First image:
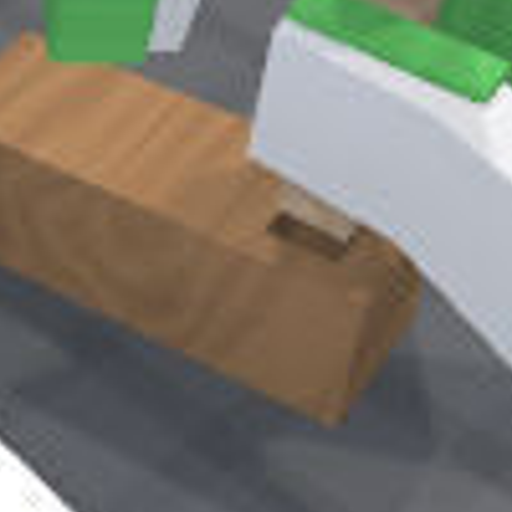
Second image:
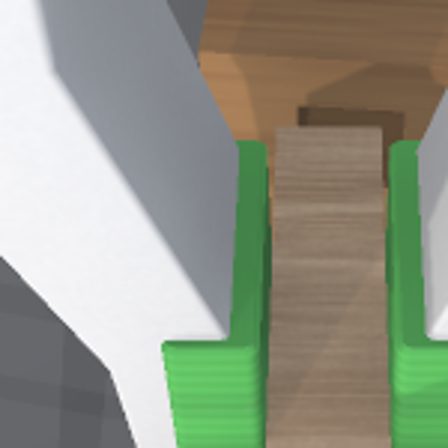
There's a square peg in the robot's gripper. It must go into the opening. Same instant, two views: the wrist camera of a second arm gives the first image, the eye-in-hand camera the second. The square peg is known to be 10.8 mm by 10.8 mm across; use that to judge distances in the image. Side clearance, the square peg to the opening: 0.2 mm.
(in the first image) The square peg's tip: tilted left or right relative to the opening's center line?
Left

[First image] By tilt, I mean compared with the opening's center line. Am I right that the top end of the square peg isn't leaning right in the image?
No

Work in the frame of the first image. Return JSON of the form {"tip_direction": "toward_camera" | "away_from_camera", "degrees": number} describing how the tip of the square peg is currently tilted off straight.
{"tip_direction": "away_from_camera", "degrees": 6}

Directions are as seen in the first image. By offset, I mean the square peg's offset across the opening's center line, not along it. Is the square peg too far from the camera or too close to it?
Too far from the camera, by 1.9 mm.

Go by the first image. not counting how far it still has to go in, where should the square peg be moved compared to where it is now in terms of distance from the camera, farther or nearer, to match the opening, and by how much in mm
nearer, 1.9 mm

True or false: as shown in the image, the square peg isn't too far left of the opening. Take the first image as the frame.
True

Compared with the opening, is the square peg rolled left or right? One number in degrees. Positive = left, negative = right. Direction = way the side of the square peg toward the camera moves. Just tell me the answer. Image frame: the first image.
0

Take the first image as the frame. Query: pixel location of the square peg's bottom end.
(328, 201)

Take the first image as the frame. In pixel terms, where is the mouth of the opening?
(318, 225)

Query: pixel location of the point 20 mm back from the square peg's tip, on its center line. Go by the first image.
(357, 100)

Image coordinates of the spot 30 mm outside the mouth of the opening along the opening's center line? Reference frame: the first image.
(350, 53)

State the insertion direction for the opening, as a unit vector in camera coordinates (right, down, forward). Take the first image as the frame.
[0.02, 0.79, 0.62]

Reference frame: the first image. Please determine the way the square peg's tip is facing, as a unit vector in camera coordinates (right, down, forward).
[0.00, 0.71, 0.71]

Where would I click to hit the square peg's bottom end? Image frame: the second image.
(329, 167)

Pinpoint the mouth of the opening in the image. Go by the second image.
(350, 148)

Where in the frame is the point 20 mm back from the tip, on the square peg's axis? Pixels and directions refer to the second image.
(328, 307)

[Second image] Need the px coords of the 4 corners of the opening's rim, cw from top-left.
(297, 105), (404, 111), (400, 188), (299, 182)

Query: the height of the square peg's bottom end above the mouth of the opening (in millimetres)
3.0

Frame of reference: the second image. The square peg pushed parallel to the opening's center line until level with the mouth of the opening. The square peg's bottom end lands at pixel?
(331, 146)

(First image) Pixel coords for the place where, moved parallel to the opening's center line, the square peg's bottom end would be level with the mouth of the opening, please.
(325, 217)

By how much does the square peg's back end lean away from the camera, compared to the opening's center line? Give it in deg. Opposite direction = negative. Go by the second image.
-5

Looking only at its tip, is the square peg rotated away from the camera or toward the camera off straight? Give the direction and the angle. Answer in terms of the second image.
Away from the camera, 5°

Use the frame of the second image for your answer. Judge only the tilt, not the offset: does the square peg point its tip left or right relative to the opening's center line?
Left

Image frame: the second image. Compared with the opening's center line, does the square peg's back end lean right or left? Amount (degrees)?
5° right
